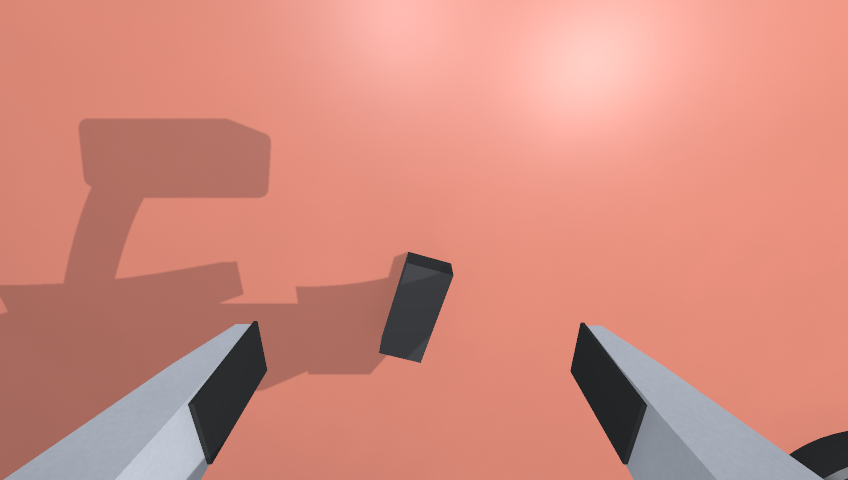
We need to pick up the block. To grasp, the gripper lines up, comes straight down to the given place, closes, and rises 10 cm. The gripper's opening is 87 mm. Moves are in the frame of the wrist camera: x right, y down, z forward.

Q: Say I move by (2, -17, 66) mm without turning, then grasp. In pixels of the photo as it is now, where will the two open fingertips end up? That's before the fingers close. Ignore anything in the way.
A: (334, 267) and (517, 268)

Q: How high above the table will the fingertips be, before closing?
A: 5 mm

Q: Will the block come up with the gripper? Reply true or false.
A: true

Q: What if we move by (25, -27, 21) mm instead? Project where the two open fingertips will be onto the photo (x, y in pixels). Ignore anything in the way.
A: (366, 248) and (620, 250)

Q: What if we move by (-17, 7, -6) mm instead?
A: (185, 381) and (519, 382)
